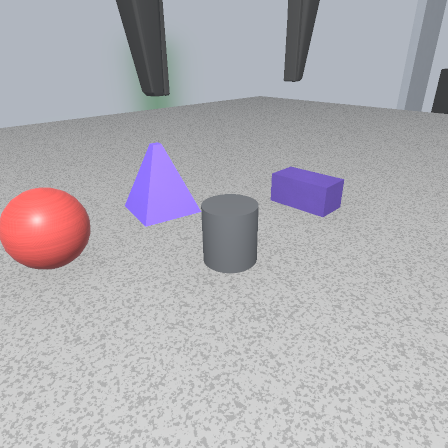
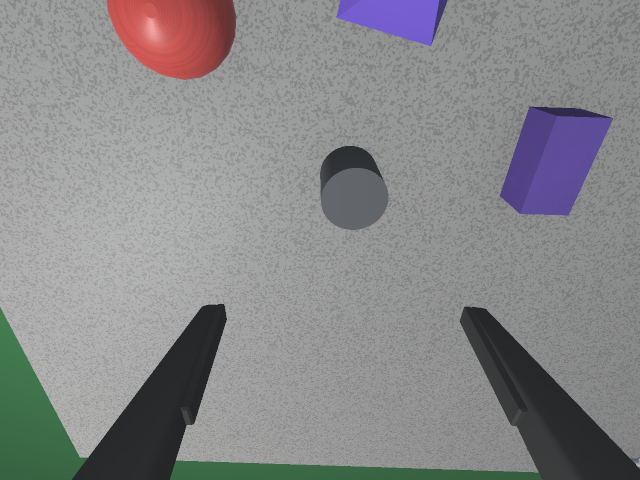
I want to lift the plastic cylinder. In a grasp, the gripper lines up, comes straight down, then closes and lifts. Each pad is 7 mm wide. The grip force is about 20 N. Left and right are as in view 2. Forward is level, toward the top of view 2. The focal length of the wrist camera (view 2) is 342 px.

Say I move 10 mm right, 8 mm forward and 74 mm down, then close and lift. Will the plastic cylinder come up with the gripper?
Yes.

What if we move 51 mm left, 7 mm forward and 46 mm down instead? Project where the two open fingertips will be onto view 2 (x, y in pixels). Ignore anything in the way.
(125, 223) and (304, 226)

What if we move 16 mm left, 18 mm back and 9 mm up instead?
(176, 374) and (408, 375)
